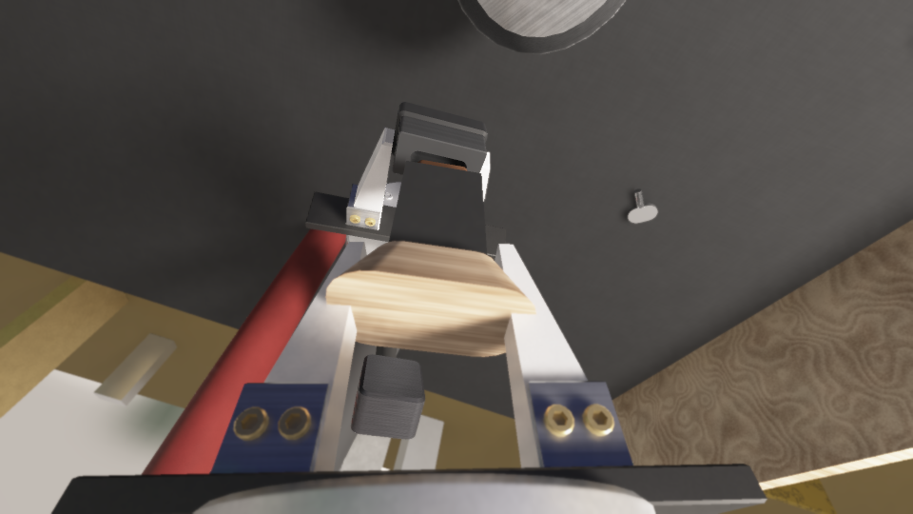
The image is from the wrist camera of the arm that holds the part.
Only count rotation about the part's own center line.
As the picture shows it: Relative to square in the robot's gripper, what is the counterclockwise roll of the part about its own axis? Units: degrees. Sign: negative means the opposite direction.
-7
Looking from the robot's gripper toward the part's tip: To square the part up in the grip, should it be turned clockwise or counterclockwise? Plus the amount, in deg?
Counterclockwise, 7°
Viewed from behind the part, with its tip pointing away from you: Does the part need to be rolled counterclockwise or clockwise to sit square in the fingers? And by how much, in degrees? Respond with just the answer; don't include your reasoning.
Counterclockwise, 7°
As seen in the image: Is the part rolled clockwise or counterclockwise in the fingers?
Clockwise
